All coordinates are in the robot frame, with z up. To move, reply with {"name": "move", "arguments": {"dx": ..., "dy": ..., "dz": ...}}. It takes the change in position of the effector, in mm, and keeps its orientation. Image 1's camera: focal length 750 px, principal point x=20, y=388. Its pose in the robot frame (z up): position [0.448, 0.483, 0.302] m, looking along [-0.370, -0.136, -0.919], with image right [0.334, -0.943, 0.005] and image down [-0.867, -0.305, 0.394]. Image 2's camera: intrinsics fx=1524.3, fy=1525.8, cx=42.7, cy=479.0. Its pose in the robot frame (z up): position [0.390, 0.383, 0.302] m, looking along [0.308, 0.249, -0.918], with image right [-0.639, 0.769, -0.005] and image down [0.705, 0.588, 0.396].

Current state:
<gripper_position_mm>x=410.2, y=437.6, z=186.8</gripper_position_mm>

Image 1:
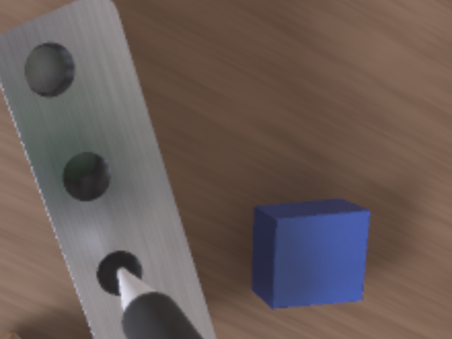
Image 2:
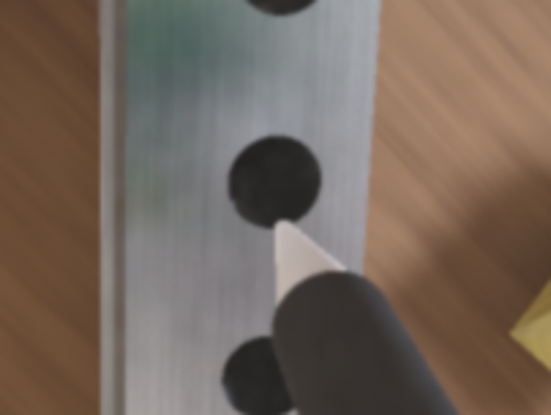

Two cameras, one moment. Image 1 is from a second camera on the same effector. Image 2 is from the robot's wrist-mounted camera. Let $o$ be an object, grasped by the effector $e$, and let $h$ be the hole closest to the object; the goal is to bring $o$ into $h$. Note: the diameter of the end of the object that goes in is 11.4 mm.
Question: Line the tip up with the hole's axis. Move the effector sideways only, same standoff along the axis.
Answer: {"name": "move", "arguments": {"dx": -2.9, "dy": -2.2, "dz": 0.0}}
